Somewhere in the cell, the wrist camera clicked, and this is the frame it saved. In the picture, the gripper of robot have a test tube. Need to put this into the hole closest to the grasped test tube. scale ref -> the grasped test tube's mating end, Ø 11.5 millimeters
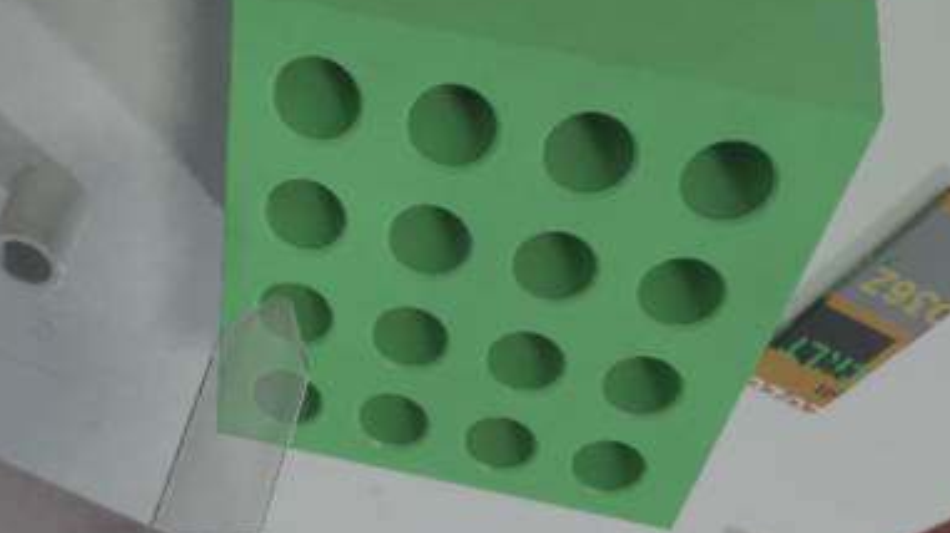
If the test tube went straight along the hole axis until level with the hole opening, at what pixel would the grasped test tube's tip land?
[346, 104]
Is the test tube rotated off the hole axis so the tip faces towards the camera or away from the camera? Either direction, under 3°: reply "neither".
neither
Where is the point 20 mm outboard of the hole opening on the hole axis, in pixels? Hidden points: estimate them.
[283, 190]
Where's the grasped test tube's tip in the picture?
[280, 305]
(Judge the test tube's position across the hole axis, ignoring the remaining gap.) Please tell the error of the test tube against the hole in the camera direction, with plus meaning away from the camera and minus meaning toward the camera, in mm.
-1.4 mm
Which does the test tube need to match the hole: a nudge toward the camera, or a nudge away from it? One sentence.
It needs a nudge away from the camera.
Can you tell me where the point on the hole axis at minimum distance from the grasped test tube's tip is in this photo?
[244, 301]
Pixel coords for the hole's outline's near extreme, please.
[328, 62]
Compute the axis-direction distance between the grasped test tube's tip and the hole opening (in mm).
41.8 mm
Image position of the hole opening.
[315, 101]
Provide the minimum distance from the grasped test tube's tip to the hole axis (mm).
4.4 mm
